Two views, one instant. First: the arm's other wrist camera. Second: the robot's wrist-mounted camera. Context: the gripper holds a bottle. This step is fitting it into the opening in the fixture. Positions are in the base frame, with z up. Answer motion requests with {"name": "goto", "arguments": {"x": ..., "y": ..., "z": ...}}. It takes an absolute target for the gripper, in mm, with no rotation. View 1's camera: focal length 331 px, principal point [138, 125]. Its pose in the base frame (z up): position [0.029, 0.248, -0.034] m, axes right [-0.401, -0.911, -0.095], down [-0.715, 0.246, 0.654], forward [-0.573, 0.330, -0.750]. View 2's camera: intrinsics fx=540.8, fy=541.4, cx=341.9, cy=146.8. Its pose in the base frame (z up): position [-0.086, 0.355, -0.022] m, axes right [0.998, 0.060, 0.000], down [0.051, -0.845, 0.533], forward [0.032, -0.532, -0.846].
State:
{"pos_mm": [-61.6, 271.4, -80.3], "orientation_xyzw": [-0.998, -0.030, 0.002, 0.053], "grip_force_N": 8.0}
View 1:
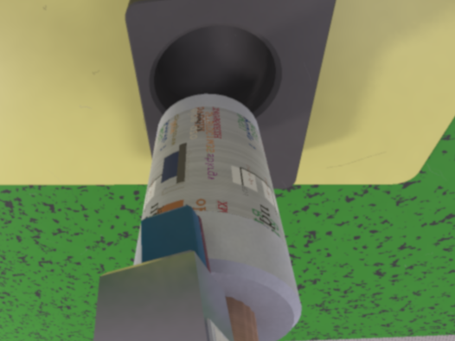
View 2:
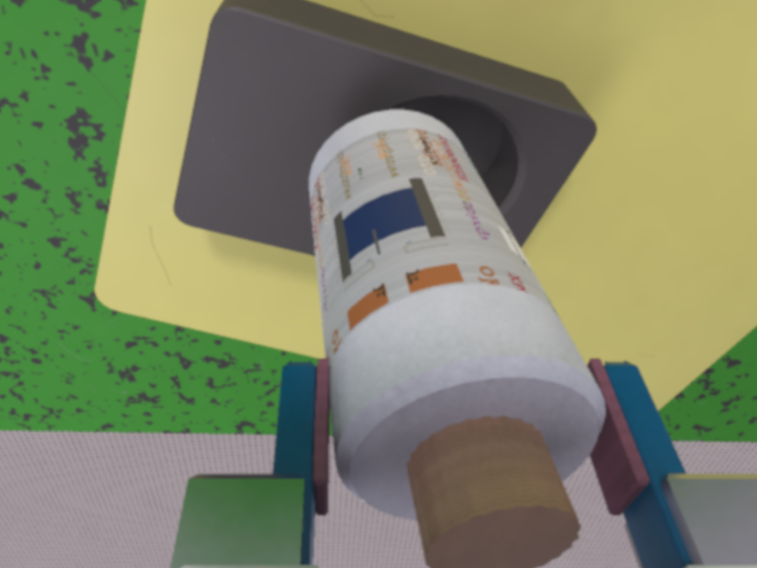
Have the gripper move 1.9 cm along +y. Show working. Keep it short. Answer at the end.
Now at [-61.6, 271.4, -80.3]
Move by [0.0, 19.0, 0.0]
x: -61.6 + 0.0 = -61.6
y: 271.4 + 19.0 = 290.4
z: -80.3 + 0.0 = -80.3
=> {"name": "goto", "arguments": {"x": -61.6, "y": 290.4, "z": -80.3}}

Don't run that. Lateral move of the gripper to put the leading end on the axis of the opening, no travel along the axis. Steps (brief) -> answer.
Now at [-61.6, 271.4, -80.3]
Move by [15.9, -8.4, 0.0]
x: -61.6 + 15.9 = -45.7
y: 271.4 - 8.4 = 263.0
z: -80.3 + 0.0 = -80.3
=> {"name": "goto", "arguments": {"x": -45.7, "y": 263.0, "z": -80.3}}

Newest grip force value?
8.0 N
